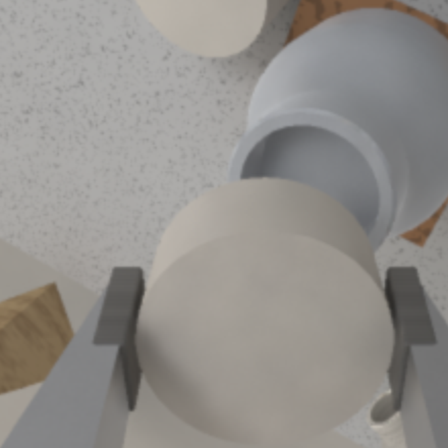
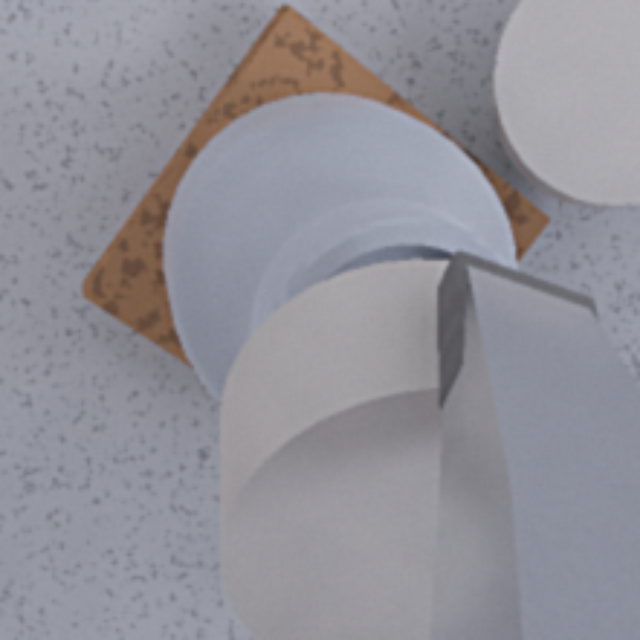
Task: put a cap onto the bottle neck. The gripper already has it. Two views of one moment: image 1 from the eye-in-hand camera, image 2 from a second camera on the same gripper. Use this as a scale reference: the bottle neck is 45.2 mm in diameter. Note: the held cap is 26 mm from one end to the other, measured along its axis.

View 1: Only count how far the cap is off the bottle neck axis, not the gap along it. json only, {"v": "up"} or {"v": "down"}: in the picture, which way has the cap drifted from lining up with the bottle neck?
{"v": "down"}
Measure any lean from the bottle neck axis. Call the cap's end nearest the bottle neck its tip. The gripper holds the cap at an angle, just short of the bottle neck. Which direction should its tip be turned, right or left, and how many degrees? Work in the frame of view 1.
Right, 20 degrees
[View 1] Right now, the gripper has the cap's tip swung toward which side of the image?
Left
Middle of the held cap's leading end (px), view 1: (264, 281)
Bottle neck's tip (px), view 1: (307, 195)
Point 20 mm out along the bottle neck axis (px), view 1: (282, 228)
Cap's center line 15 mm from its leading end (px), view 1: (264, 317)
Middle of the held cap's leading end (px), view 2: (407, 417)
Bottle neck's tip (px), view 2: (404, 358)
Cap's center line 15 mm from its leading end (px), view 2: (421, 492)
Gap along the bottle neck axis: 32 mm
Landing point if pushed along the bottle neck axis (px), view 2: (360, 347)
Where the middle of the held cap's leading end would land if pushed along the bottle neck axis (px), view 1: (307, 222)
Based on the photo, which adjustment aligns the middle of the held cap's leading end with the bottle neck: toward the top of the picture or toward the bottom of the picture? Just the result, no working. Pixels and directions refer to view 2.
Down
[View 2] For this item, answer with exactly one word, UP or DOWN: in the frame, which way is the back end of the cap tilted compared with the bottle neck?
DOWN
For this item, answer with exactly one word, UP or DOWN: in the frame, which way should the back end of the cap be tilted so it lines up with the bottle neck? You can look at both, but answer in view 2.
UP
